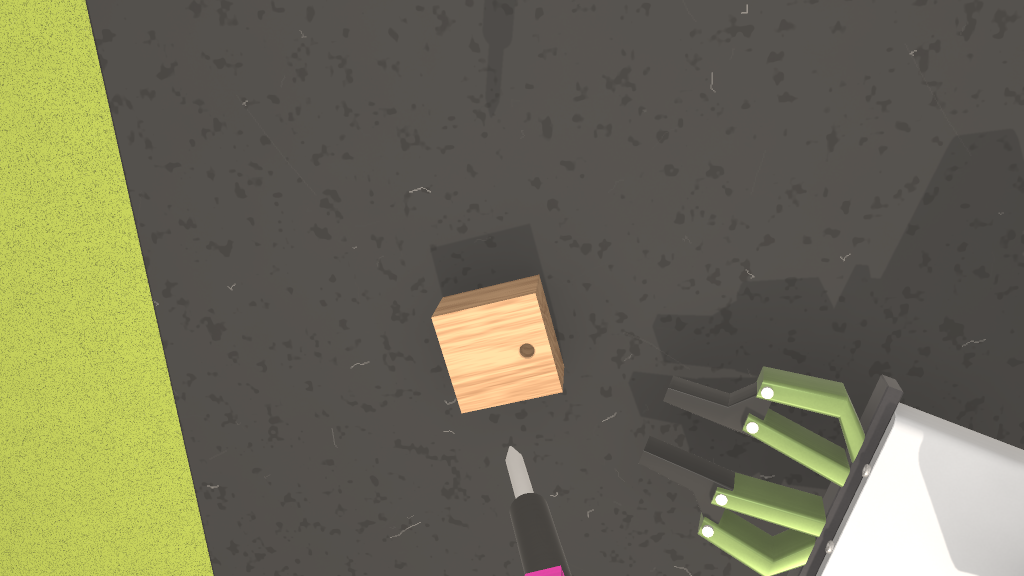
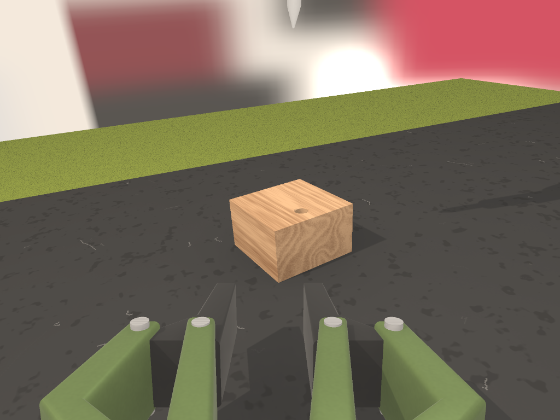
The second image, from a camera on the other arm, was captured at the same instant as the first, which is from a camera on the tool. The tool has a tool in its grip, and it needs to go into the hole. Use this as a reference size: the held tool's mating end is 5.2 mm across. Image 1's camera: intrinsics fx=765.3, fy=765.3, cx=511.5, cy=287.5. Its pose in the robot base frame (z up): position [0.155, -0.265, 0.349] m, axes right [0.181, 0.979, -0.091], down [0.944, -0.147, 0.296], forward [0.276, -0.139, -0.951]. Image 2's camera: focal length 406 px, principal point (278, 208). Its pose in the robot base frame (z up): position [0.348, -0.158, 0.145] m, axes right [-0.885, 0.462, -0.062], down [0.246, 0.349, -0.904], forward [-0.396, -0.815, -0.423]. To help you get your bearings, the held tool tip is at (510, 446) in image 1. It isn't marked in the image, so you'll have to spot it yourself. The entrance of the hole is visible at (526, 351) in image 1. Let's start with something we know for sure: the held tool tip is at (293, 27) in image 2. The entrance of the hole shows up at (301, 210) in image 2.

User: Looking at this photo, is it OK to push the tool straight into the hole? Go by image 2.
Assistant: No. Swing the tool's tail end 4° to the left and 13° away from the viewer, pivoting on its leading end. Shift the tool 0.7 mm away from the viewer. Then push it straight in.
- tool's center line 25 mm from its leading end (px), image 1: (523, 491)
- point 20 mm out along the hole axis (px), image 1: (523, 370)
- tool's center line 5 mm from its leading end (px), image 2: (293, 13)
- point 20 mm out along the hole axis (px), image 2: (299, 169)
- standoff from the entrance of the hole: 77.3 mm
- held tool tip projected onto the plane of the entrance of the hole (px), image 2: (301, 210)
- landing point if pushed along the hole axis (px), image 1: (528, 351)
